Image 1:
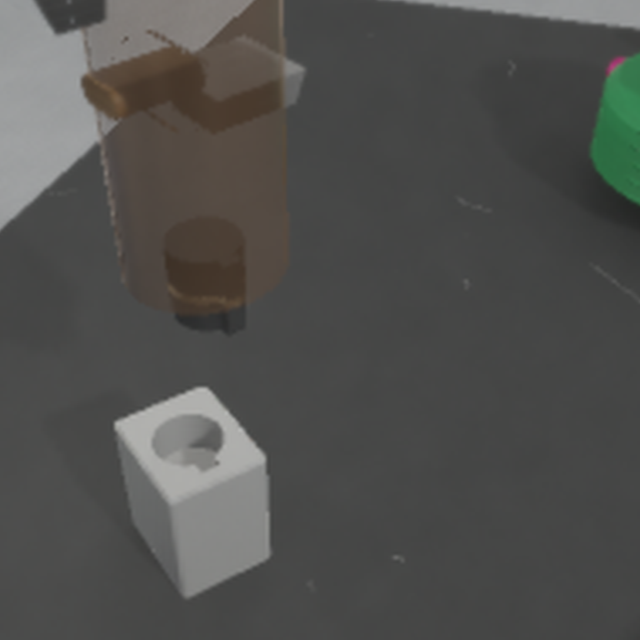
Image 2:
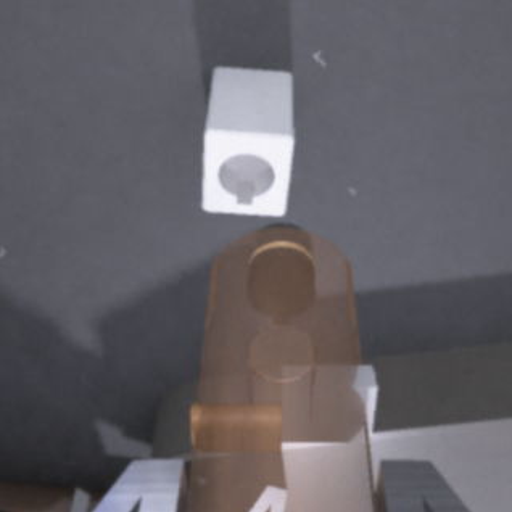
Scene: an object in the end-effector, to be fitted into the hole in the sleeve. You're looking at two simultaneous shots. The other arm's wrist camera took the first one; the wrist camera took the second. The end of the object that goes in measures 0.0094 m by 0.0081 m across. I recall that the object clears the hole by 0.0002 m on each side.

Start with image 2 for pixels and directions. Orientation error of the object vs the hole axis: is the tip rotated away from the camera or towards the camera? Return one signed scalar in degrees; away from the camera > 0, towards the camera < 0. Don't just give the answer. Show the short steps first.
Tip at (281, 244)
30 mm back along its center line: (281, 463)
If it were straight, that would be at (281, 463)
The difference has a component of 0.0 px away from the camera
At about 5.72 px/mm, that's 0.0 / 5.72 = 0.0 mm
Its tail end leans asin(0.0 / 30) = 0° that way
So: 0

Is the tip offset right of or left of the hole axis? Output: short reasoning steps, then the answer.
Tip at (281, 244), hole at (246, 176)
Gap along the axis ≈ 15.5 mm
Pushed straight in, it lands at (281, 169)
Its miss has a component of 34.8 px right
Scale that way ≈ 6.87 px/mm
Offset = 34.8 / 6.87 = 5.1 mm
So: Right

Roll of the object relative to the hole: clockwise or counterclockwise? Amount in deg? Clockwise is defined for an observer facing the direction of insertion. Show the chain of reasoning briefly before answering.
Across its tip, its midline runs from (251, 244) to (311, 244)
Matched to the hole, that would run from (251, 242) to (311, 246)
So it's rolled about 5° counterclockwise
So: 5° counterclockwise

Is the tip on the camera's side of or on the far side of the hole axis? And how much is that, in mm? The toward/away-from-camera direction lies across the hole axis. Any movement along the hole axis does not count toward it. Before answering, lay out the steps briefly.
Image 2: tip at (281, 244), hole at (246, 176)
Image 1: tip at (209, 308), hole at (188, 439)
Let g be the gap along the axis, d the offset away from image 2's camera, and s the offset to the right in image 2
s ≈ 5.1 mm
In image 2 it looks 8.5 mm out along the axis: 0.63 g + 0.78 d - 0.03 s = 8.5
In image 1 it looks 13.5 mm out along the axis: 0.71 g - 0.63 d + 0.3 s = 13.5
Solving: g = 15.6 mm, d = -1.5 mm
So: 1.5 mm to the camera's side
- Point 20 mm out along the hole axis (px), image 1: (170, 298)
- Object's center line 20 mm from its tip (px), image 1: (193, 133)
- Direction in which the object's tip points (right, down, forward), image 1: [0.05, 0.71, 0.71]
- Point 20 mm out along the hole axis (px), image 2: (240, 276)
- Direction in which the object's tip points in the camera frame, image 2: [0.00, -0.60, 0.80]
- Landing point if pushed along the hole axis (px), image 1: (219, 414)
